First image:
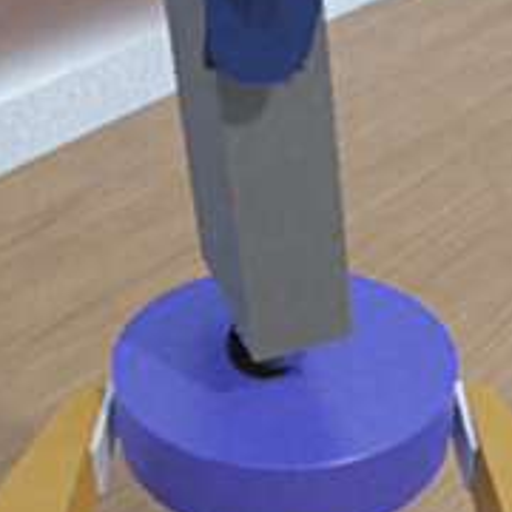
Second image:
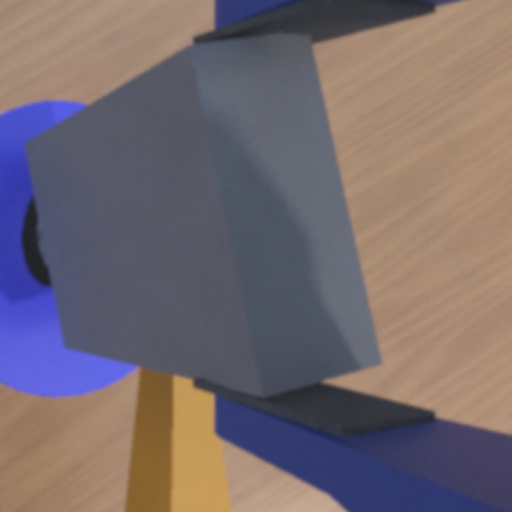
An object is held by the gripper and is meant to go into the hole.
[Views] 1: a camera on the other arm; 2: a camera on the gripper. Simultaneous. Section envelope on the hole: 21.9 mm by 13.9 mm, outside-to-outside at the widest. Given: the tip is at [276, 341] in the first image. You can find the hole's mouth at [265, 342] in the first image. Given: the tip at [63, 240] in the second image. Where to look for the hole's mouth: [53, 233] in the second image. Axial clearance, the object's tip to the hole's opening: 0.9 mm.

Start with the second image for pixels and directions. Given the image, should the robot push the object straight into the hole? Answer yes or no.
No. Swing the object's back end 3.1 degrees down in the image and 5.5 degrees away from the camera, pivoting on its tip. Roll it 16.7 degrees clockwise, as seen from its back end. Move the object 1 mm up in the image and 2 mm toward the camera. Then push it straight in.

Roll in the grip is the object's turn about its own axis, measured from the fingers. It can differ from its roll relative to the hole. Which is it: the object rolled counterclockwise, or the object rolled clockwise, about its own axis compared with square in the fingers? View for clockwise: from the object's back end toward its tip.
counterclockwise
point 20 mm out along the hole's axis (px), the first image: [263, 243]
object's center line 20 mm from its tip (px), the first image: [263, 240]
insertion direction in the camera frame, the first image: [0.00, 0.93, 0.38]
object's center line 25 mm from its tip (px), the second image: [118, 231]
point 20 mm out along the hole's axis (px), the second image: [103, 232]
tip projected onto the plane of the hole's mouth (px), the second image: [61, 240]
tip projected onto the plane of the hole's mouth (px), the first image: [276, 346]
